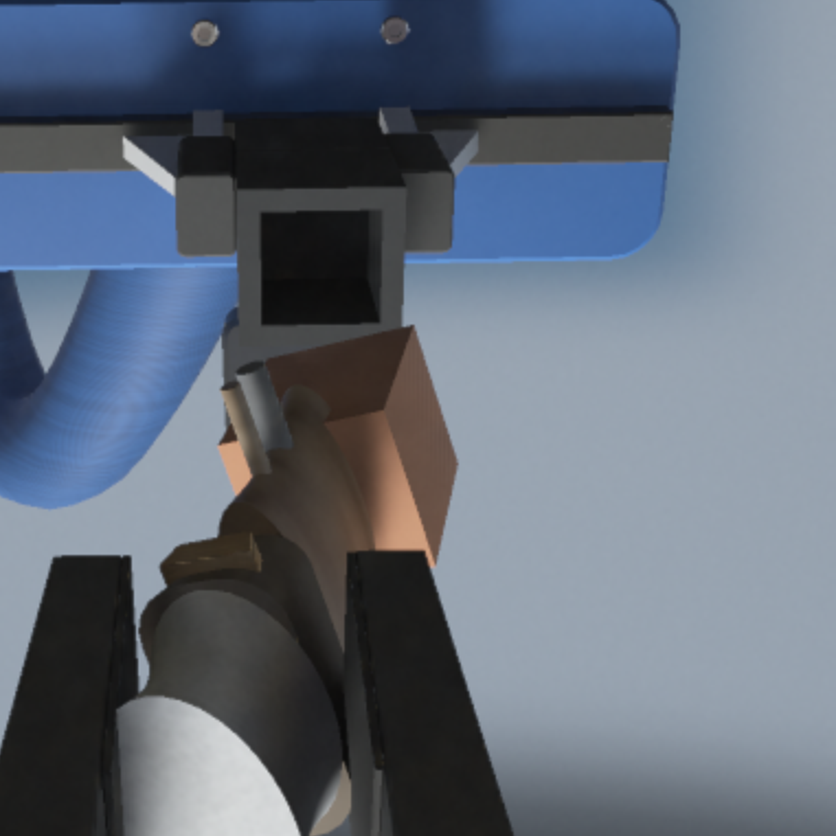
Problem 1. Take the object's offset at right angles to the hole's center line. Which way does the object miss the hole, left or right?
right
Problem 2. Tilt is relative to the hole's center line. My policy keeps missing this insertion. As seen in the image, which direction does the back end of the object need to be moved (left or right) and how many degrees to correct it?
Right, 14 degrees
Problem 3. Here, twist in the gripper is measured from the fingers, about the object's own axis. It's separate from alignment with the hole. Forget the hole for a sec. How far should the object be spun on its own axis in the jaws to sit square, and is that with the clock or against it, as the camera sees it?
19 degrees with the clock
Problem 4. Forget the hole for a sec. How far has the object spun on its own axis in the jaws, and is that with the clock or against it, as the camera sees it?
19 degrees against the clock
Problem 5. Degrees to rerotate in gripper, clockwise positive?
+19°
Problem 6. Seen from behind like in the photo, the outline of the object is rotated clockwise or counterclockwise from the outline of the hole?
counterclockwise
